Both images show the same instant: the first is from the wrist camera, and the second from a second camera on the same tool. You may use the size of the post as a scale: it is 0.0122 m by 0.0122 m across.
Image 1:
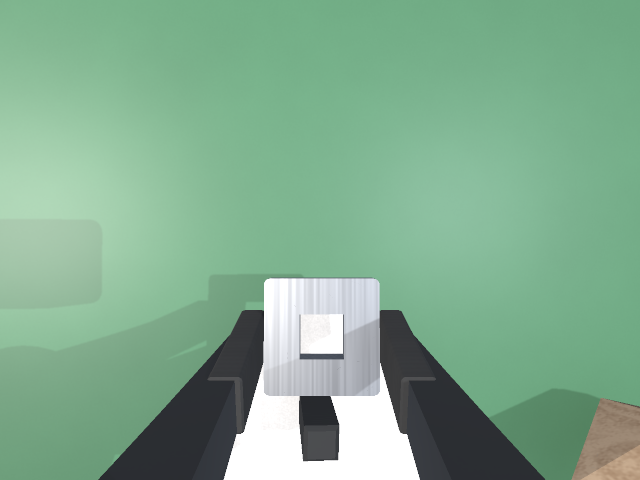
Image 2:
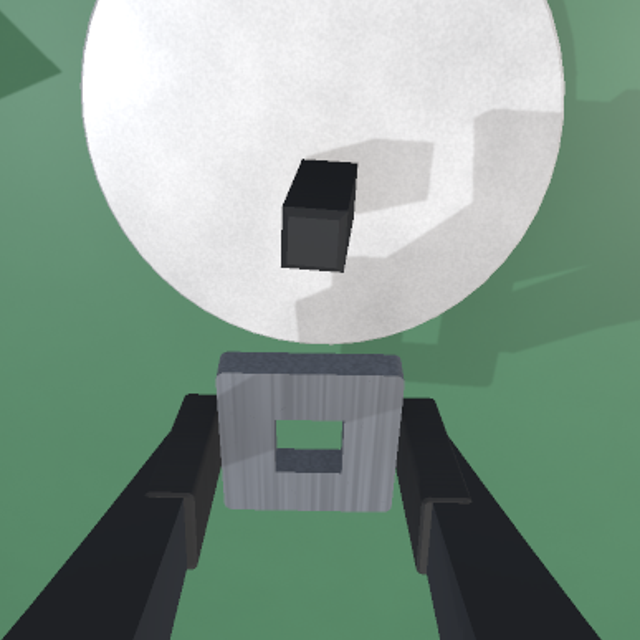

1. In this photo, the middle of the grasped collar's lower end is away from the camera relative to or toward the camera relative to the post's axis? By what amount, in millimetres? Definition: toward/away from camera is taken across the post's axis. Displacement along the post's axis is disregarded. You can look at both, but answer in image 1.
toward, 38.0 mm

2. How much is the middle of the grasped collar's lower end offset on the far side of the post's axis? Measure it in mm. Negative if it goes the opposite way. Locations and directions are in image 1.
-38.0

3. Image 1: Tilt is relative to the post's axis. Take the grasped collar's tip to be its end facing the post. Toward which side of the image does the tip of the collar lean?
Right

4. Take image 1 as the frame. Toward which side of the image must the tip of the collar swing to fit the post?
Left

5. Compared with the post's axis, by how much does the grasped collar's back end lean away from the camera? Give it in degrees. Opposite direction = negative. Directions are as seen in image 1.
-5

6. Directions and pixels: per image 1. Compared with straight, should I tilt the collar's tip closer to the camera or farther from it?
Closer to the camera.

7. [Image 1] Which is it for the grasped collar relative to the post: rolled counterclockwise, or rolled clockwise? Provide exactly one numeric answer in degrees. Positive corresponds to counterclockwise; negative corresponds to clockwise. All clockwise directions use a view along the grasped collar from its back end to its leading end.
1

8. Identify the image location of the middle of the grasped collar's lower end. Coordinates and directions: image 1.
(321, 332)

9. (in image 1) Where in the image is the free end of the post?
(321, 445)

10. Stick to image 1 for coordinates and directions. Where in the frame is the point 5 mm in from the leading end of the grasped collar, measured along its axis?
(321, 335)

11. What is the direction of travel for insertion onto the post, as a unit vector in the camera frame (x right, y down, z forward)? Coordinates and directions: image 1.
[-0.10, -0.02, 0.99]

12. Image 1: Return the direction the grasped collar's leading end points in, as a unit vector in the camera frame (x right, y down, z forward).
[0.00, 0.04, 1.00]

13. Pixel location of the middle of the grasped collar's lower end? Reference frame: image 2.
(309, 423)

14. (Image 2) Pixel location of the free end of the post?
(312, 242)

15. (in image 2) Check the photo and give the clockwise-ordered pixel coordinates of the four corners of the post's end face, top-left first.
(288, 216), (339, 220), (336, 268), (286, 264)

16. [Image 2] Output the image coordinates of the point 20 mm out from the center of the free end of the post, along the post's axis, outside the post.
(299, 287)

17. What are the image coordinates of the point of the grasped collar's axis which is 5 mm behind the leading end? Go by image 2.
(309, 438)

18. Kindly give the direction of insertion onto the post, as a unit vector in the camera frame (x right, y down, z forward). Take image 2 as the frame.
[0.12, -0.54, 0.83]

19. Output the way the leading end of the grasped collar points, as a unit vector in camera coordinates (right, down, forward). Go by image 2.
[0.02, -0.59, 0.80]

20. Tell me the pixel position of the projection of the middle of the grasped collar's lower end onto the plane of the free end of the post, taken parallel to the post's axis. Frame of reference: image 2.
(310, 415)

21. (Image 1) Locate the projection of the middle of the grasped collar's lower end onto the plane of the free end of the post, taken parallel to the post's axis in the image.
(320, 330)

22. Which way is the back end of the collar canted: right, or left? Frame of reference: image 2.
It's canted right.
